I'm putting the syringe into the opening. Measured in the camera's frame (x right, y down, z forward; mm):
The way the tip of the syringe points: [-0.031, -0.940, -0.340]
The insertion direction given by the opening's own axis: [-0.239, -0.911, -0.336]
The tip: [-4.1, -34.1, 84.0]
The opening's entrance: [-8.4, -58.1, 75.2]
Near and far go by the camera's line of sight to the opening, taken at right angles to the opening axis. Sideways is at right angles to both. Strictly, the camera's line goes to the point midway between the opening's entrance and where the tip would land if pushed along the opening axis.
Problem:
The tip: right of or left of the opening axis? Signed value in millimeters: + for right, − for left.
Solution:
-2
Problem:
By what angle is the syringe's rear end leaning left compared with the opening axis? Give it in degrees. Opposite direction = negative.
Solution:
+12
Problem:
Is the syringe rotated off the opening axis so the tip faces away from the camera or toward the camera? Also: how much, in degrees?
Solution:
0°
